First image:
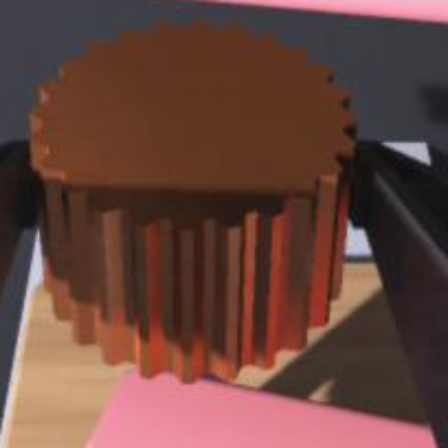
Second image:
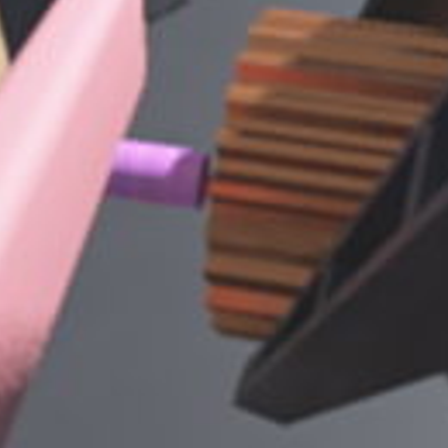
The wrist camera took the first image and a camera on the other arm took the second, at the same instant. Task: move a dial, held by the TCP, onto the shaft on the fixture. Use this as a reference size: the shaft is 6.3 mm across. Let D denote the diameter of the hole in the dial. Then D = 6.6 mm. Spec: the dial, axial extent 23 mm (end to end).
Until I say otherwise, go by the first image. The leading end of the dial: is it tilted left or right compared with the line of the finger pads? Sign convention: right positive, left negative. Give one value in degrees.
0

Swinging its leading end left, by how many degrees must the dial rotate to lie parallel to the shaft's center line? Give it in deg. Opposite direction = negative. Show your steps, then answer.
Leading end at [193, 262]
20 mm back along its center line: [193, 133]
If it were straight, that would be at [187, 131]
The difference has a component of 5.4 px right
At about 9.1 px/mm, that's 5.4 / 9.1 = 0.6 mm
Its tail end leans asin(0.6 / 20) = 2° that way, so its leading end points left
So: -2

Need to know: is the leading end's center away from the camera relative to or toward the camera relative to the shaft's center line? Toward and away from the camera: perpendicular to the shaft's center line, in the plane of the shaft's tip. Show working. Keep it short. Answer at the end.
The first image: leading end at [193, 262], shaft at [196, 277]
The second image: leading end at [249, 171], shaft at [203, 181]
Let g be the gap along the axis, d the offset away from the first image's camera, and s the offset to the right in the first image
s ≈ -0.3 mm
In the first image it looks 1.7 mm out along the axis: 0.7 g + 0.71 d = 1.7
In the second image it looks 4.7 mm out along the axis: 0.98 g + 0.17 d - 0.11 s = 4.7
Solving: g = 5.2 mm, d = -2.8 mm
So: toward
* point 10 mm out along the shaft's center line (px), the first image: [194, 217]
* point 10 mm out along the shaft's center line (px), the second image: [293, 193]
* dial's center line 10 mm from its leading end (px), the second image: [340, 184]
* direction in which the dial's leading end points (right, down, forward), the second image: [-0.98, -0.13, 0.12]
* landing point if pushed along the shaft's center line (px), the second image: [202, 164]
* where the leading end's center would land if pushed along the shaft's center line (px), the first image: [194, 294]
